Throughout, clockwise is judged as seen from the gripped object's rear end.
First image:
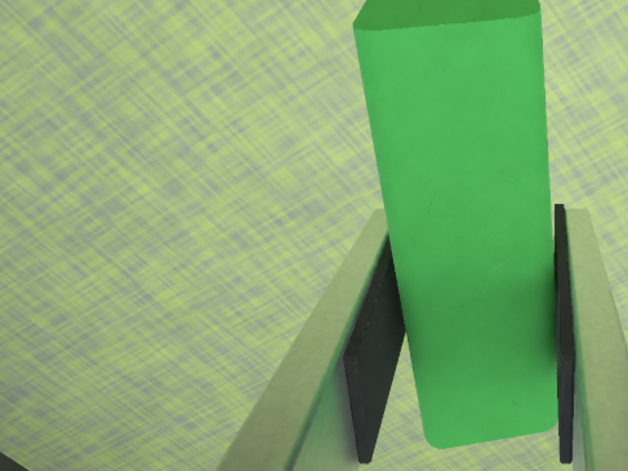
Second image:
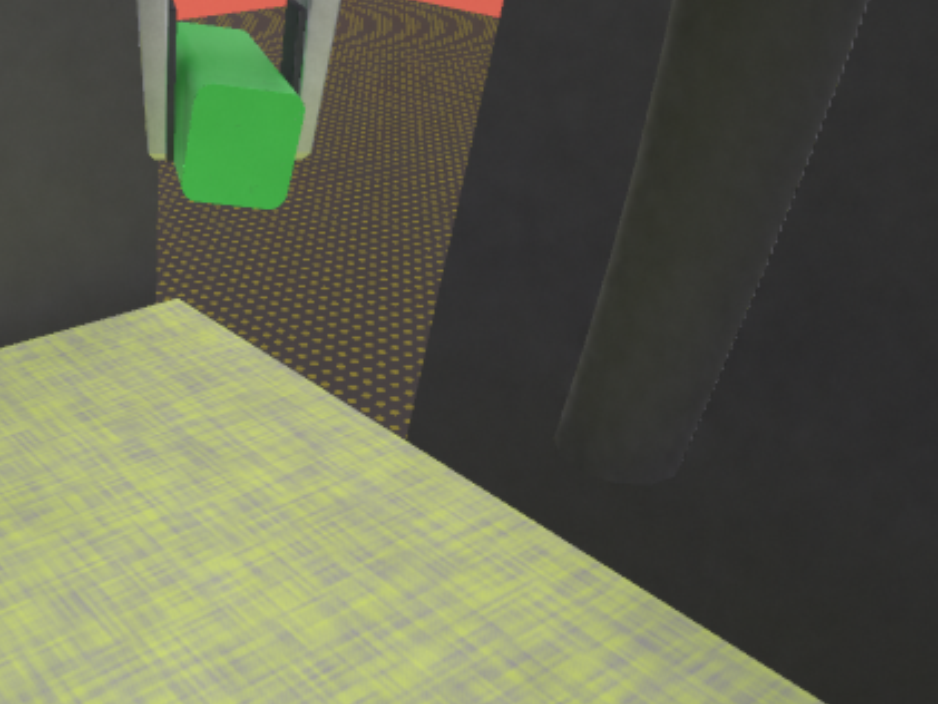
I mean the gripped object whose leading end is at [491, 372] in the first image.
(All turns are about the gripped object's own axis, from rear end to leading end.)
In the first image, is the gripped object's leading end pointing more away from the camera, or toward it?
Away
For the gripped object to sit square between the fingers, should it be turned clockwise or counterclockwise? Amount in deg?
7 deg clockwise
